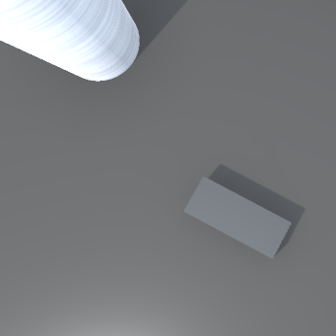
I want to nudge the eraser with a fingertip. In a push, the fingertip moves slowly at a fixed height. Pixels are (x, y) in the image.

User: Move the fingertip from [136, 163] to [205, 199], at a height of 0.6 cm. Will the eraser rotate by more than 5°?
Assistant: No
